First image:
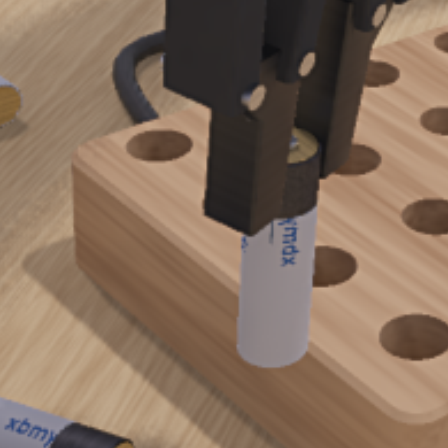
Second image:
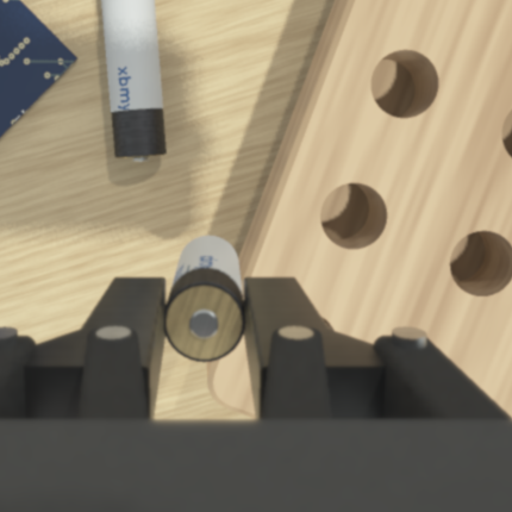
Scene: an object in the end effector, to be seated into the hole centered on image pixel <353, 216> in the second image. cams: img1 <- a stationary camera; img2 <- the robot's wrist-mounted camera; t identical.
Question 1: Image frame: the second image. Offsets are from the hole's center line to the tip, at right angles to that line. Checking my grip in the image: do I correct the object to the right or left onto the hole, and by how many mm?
Right, 35 mm
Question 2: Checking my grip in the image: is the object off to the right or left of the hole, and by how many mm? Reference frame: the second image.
Left, 35 mm
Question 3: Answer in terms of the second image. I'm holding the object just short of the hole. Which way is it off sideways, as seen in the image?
Left.
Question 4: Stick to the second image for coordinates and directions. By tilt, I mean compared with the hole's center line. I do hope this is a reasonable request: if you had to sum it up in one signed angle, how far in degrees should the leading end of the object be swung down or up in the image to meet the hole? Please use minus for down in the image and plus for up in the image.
-3°
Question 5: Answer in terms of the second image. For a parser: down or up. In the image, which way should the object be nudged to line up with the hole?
up
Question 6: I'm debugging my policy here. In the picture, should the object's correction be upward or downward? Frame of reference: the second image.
Upward
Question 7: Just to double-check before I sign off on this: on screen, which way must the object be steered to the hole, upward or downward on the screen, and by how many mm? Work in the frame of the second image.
Upward, 11 mm
